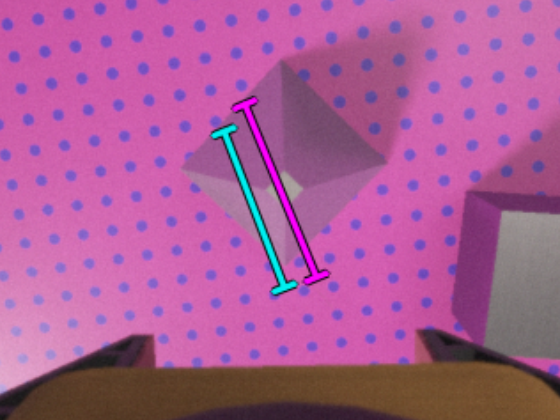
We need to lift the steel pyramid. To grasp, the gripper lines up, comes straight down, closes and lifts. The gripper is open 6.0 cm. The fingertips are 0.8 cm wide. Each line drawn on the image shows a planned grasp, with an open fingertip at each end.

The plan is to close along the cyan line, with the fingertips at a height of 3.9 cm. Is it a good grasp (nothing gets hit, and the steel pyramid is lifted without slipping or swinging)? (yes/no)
no
